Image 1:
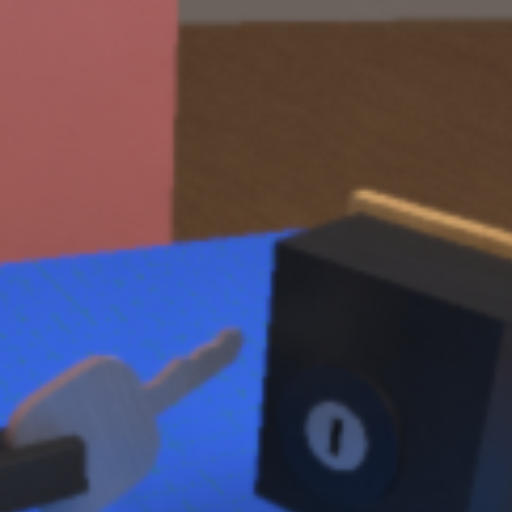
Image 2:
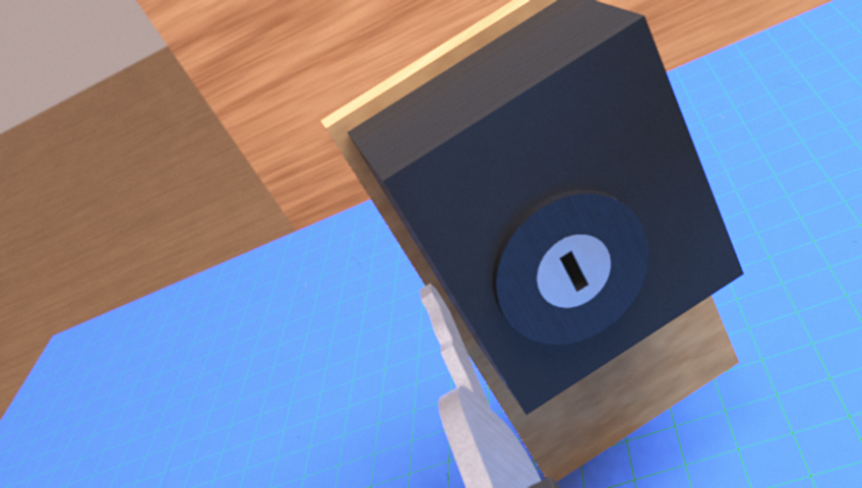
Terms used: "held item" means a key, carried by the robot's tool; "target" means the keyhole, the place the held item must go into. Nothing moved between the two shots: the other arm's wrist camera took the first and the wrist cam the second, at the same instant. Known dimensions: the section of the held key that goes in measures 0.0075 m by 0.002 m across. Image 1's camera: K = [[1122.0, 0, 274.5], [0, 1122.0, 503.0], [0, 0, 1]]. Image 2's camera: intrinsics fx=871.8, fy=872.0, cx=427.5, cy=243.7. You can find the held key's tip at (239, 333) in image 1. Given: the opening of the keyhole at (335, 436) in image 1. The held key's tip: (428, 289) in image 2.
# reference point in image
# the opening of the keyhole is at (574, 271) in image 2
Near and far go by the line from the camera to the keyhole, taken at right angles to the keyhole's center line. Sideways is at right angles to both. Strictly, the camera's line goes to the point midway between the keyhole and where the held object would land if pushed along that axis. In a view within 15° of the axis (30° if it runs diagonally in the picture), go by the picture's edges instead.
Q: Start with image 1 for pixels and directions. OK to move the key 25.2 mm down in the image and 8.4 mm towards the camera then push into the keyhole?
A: No. Tilt the key's tail end 9.4° up in the image and 19.1° towards the camera, pivoting on its tip. Turn it 6.5° clockwise, as seen from its tail end. Then make that move, and guide it straight in.
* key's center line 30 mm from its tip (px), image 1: (116, 420)
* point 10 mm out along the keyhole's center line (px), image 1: (303, 455)
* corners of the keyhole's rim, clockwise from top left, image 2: (559, 258), (571, 250), (589, 284), (576, 292)
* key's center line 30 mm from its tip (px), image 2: (493, 449)
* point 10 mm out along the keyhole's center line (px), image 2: (601, 297)
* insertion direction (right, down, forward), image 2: [-0.28, -0.39, 0.88]
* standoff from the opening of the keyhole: 2.5 mm
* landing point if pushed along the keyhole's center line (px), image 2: (423, 283)
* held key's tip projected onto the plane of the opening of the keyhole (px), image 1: (248, 330)
